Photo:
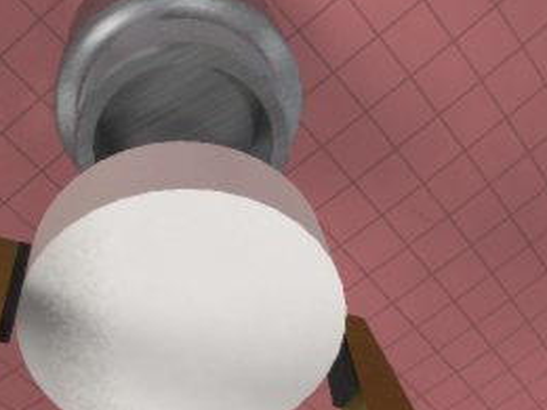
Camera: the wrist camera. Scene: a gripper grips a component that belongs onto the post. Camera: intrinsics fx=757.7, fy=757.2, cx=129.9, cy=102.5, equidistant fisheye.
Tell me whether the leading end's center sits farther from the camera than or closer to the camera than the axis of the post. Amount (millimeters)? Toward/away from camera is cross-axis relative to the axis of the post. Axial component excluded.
farther, 7 mm
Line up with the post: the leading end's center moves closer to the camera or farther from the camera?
closer
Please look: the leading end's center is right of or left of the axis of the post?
left
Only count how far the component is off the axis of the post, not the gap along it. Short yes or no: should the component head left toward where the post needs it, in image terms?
No
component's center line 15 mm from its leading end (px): (181, 323)
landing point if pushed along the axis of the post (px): (172, 177)
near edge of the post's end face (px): (174, 48)
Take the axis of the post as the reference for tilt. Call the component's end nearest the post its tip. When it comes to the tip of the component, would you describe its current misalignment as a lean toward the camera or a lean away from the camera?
Away
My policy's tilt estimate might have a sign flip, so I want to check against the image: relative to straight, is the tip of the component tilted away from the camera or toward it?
The tip is tilted away from the camera.
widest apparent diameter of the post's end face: 211 px
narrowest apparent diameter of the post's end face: 187 px
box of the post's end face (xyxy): [77, 48, 288, 236]
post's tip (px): (183, 148)
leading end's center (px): (178, 276)
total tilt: 3°
